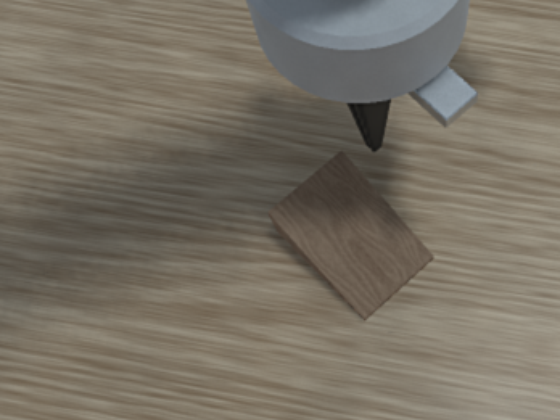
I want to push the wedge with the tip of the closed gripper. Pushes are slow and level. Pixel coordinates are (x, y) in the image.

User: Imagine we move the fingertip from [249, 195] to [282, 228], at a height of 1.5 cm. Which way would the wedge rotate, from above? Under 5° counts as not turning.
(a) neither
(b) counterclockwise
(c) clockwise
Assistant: b
